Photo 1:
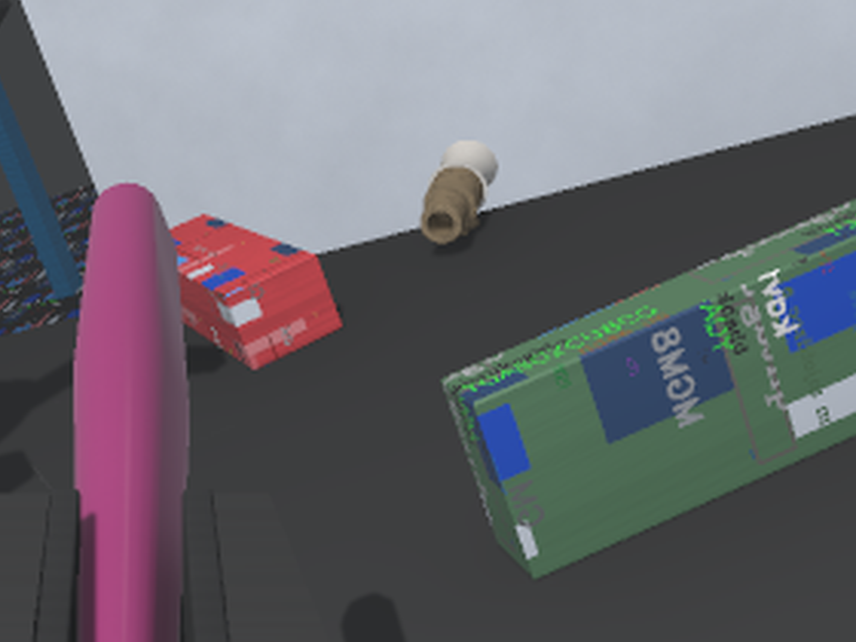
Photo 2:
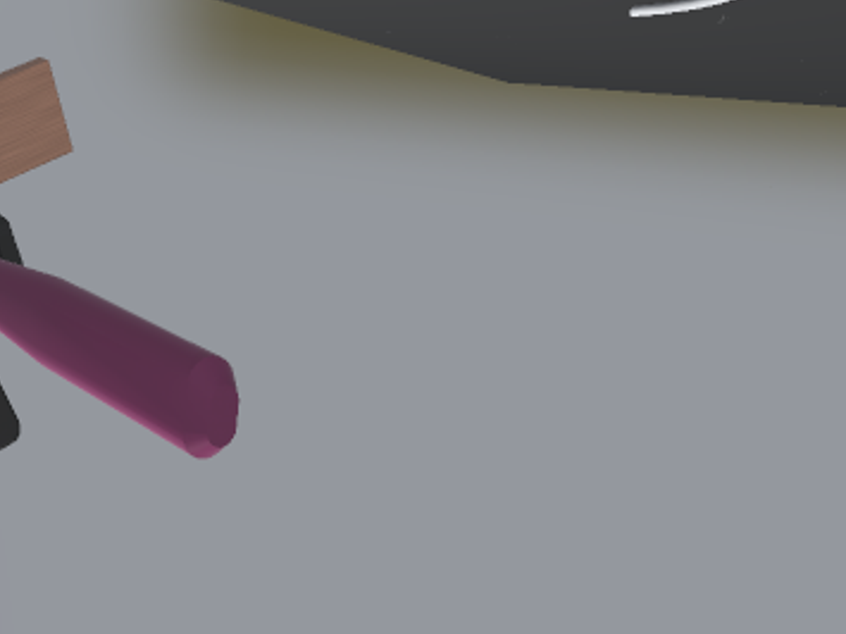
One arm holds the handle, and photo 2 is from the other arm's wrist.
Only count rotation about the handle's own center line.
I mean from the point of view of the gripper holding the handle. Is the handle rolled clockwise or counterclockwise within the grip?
Counterclockwise

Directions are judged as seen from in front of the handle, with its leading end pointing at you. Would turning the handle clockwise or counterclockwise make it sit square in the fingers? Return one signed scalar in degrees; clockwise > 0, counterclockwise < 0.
-21.2

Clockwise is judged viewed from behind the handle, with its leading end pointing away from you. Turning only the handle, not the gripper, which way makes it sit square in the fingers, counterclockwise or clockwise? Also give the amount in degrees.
Clockwise, 21.2°

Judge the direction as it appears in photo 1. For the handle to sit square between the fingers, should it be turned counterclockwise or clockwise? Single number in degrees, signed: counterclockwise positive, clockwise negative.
-21.2
